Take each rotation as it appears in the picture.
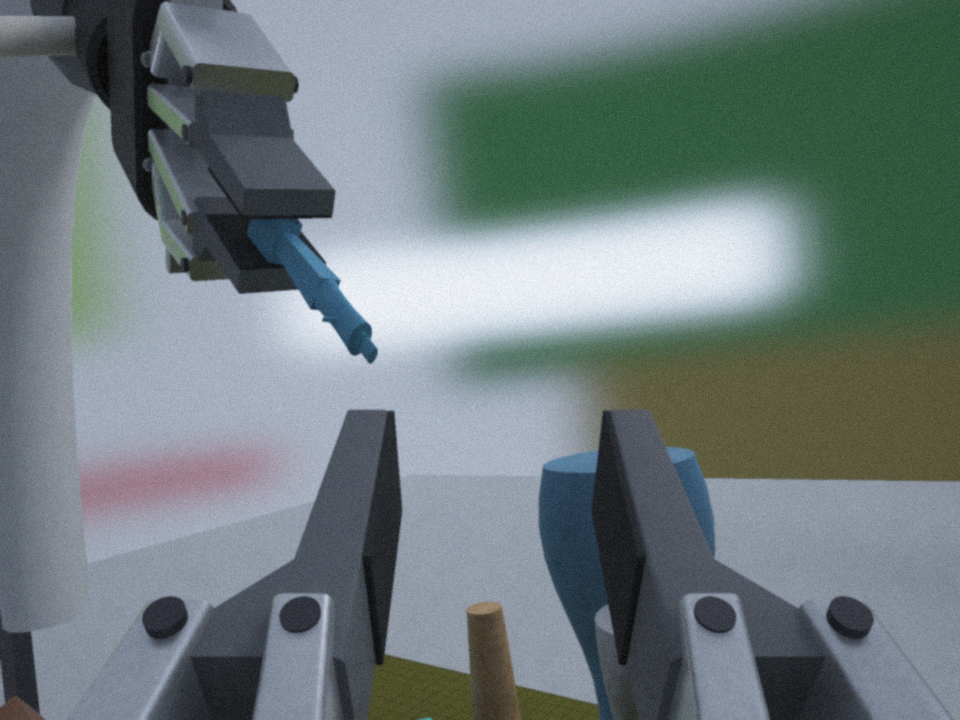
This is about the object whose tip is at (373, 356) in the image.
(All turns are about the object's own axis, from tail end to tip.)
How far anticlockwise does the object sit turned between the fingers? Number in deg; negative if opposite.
-12
